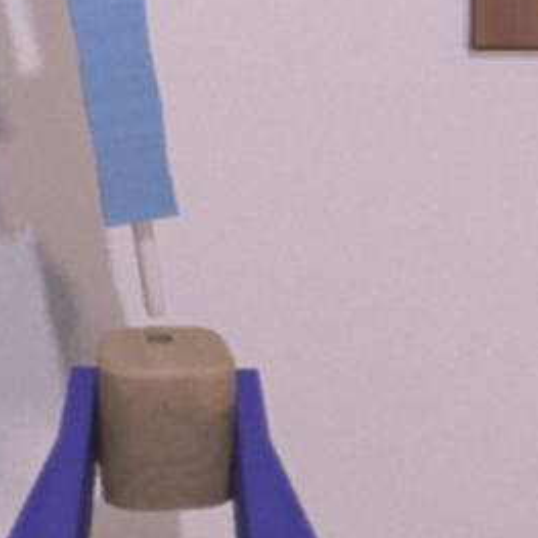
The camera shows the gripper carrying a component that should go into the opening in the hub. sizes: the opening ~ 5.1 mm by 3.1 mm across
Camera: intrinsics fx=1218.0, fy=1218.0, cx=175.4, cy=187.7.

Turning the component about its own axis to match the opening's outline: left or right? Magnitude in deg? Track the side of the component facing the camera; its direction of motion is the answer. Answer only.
Left, 0.3°
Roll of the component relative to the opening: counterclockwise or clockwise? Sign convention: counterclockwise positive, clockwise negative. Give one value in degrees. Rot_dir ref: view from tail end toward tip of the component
0.3
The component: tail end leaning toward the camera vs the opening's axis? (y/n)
Yes
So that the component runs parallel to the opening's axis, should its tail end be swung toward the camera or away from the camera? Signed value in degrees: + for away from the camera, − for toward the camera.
2.8
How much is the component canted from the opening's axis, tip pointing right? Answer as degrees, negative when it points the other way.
8.5
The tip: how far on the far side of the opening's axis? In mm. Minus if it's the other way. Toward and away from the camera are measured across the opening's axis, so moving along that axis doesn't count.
3.9
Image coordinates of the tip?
(156, 313)
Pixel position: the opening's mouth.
(159, 338)
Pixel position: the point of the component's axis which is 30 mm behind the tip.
(116, 71)
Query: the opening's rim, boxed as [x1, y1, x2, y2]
[145, 333, 172, 343]
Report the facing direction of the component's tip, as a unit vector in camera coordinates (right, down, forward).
[0.15, 0.97, 0.18]
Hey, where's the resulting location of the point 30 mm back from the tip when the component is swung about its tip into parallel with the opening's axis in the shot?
(154, 67)
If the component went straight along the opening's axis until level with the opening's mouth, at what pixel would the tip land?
(156, 330)
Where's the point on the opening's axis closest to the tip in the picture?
(158, 321)
